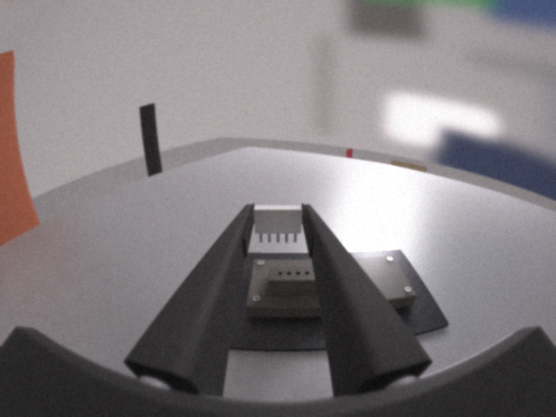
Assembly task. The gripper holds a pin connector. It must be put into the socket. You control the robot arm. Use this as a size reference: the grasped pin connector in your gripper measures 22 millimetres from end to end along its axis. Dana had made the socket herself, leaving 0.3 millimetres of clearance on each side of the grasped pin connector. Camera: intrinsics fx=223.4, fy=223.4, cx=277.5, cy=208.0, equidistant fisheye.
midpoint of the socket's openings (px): [298, 273]
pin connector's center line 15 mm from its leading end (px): [277, 219]
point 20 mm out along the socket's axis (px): [299, 244]
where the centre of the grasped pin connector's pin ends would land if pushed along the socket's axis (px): [278, 255]
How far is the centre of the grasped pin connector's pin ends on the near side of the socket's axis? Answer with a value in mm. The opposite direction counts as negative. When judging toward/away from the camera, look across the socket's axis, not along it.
-15.8
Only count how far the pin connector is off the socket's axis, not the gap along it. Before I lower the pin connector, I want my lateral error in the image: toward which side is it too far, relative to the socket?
The left.
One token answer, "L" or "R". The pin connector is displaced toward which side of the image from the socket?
L
